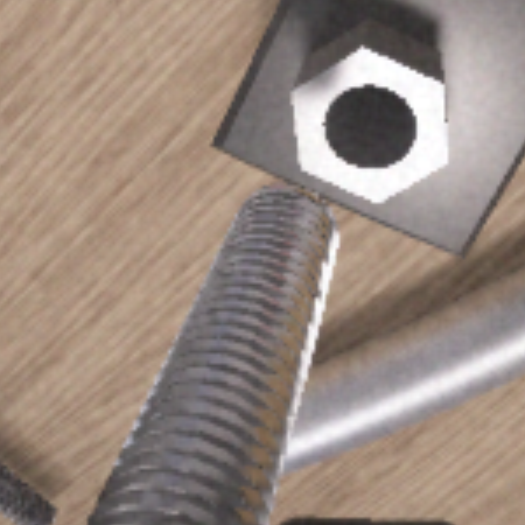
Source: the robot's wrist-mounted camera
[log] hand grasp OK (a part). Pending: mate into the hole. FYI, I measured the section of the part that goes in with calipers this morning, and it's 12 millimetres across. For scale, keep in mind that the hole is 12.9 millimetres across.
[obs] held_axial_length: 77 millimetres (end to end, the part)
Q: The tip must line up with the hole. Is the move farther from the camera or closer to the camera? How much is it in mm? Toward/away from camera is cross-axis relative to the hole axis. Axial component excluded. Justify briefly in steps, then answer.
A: Tip at [287, 227], hole at [370, 128]
Gap along the axis ≈ 25.4 mm
Pushed straight in, it lands at [313, 137]
Its miss has a component of 21.7 px farther from the camera
Scale that way ≈ 6.58 px/mm
Offset = 21.7 / 6.58 = 3.3 mm
Answer: Closer, 3.3 mm

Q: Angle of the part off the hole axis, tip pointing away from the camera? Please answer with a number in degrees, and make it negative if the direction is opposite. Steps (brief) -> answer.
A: If it were straight, the part would be seen about 31° from end-on
It's seen about 28° from end-on
Its back end leans 31 - 28 = 3° closer to the camera, so its tip points farther from the camera
Answer: +3

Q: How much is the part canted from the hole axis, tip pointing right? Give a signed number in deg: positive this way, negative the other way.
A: +2

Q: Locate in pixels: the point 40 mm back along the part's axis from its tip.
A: [210, 441]

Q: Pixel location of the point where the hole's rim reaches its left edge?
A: [323, 117]

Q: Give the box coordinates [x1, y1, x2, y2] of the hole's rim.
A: [322, 84, 418, 170]

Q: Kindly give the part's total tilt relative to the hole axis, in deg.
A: 3°
